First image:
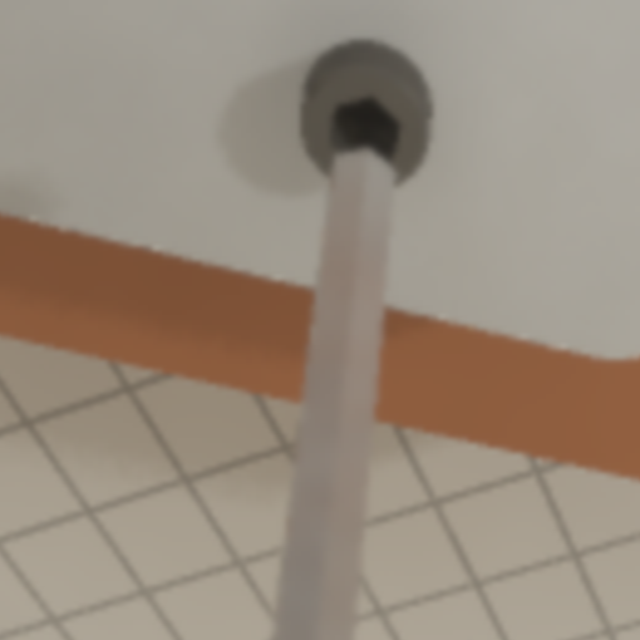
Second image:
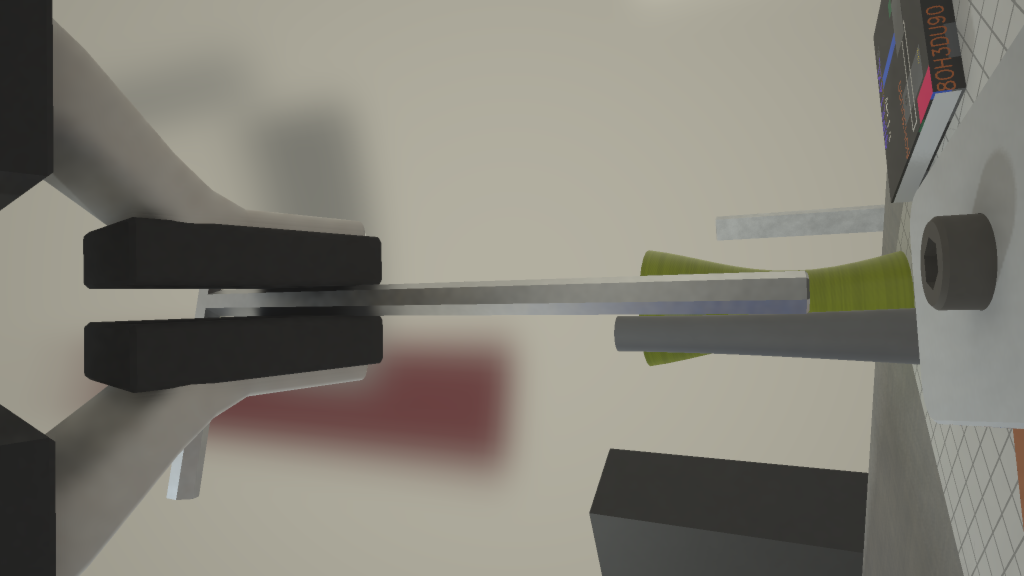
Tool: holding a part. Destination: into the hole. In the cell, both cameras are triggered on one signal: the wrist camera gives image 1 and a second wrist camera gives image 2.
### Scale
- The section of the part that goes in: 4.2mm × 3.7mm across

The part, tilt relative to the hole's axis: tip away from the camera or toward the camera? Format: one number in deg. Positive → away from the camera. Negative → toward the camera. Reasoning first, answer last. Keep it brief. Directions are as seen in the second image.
If it were straight, the part would be seen about 87° from end-on
It's seen about 87° from end-on
Its tail end leans 87 - 87 = 0°
Answer: 0
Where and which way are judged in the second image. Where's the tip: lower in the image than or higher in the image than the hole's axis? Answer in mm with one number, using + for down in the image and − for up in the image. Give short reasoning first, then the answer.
Tip at (808, 291), hole at (930, 263)
Gap along the axis ≈ 9.8 mm
Pushed straight in, it lands at (933, 289)
Its miss has a component of 26.1 px down in the image
Scale that way ≈ 11.16 px/mm
Offset = 26.1 / 11.16 = 2.3 mm
Answer: 2.3
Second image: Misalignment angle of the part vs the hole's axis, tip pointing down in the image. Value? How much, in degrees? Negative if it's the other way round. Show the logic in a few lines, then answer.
Tip at (808, 291)
50 mm back along its center line: (384, 299)
If it were straight, that would be at (384, 300)
The difference has a component of 0.2 px up in the image
At about 7.51 px/mm, that's 0.2 / 7.51 = 0.0 mm
Its tail end leans asin(0.0 / 50) = 0° that way
Answer: 0
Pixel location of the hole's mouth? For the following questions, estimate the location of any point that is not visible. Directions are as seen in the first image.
(364, 133)
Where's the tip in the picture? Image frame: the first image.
(362, 178)
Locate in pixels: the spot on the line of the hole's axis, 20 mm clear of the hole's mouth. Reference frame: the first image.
(345, 309)
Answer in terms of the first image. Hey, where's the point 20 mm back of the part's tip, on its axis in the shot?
(341, 374)
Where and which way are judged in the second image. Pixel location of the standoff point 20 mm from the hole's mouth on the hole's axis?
(698, 271)
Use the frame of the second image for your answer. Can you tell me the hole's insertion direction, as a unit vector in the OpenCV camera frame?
[0.91, -0.02, -0.41]
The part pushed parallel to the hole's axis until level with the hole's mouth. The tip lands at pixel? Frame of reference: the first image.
(370, 97)
